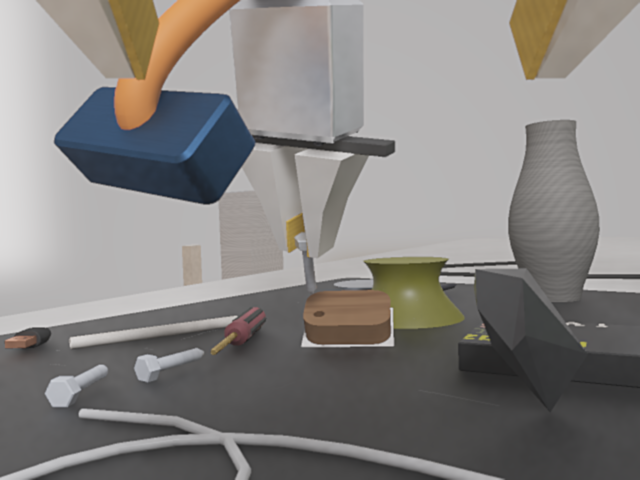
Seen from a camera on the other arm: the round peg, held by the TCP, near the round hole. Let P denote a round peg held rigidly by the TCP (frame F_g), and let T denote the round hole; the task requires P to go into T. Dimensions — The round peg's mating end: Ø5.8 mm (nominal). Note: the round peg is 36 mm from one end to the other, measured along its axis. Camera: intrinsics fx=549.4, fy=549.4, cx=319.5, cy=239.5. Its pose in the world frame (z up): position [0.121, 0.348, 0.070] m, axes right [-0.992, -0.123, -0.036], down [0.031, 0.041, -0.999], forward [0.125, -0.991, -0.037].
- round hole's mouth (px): (318, 313)
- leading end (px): (311, 293)
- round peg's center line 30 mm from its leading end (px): (306, 245)
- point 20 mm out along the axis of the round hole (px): (315, 283)
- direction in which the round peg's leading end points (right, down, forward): [0.09, 0.88, 0.46]
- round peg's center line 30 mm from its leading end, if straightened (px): (306, 245)
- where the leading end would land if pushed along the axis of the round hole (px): (313, 309)
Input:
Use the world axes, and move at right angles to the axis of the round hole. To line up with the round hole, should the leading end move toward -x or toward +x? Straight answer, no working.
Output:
-x
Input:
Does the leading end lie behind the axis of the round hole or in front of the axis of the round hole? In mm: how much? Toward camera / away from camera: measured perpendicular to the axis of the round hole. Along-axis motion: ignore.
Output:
behind, 4.6 mm
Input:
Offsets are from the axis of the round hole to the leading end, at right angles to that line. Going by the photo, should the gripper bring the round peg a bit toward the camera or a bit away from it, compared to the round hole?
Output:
A bit toward the camera, 4.6 mm.
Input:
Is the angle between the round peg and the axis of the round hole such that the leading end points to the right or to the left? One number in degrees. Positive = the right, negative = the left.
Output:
0
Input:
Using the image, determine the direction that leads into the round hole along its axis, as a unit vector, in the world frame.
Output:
[0.00, -0.43, -0.90]
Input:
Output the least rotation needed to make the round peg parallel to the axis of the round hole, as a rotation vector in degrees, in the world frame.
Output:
[0, 0, 0]
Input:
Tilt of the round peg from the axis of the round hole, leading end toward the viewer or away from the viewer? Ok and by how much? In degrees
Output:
0 degrees
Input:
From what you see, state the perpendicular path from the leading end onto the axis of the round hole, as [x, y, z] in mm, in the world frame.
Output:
[-3.5, 3.7, -1.7]
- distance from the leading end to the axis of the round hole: 5.3 mm
